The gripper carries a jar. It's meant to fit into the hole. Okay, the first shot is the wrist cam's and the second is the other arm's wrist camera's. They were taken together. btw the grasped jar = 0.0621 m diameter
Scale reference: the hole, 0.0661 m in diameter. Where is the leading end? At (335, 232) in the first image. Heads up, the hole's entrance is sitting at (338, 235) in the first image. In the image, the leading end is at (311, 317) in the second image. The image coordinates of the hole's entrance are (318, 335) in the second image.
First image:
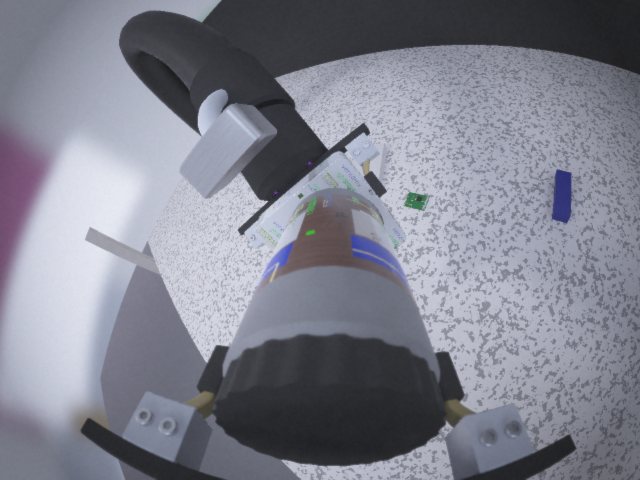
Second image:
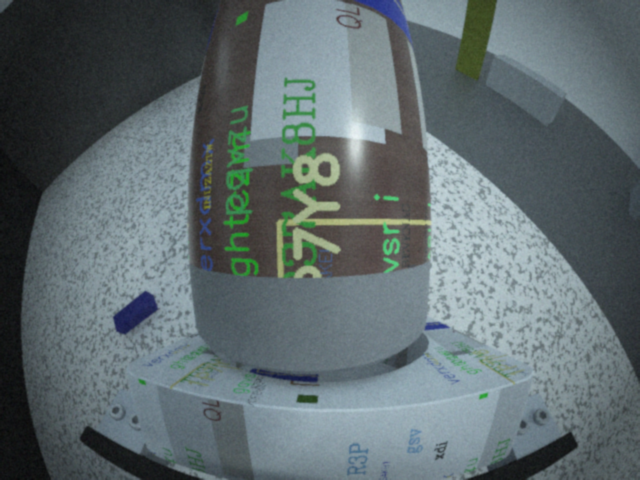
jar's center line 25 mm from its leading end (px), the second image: (309, 227)
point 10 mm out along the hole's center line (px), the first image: (340, 243)

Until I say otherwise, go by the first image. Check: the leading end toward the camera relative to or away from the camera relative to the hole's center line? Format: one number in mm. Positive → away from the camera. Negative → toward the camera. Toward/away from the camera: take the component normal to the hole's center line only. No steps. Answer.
-6.8

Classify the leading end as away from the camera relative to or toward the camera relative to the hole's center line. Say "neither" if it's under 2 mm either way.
toward
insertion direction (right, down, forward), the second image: [-0.01, 0.99, -0.11]
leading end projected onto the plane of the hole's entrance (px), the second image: (311, 341)
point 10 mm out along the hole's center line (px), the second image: (318, 304)

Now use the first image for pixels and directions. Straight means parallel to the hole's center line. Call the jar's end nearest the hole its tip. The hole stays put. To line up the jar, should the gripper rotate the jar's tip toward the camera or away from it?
Rotate the tip 8° toward the camera.

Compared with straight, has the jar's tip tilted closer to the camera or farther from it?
Farther from the camera.

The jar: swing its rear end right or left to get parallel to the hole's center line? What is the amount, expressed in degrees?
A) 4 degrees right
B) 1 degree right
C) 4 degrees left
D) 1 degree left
A
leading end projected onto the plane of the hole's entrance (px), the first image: (334, 227)
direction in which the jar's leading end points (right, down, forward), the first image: [0.05, -0.41, 0.91]
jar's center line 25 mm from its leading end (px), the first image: (335, 249)
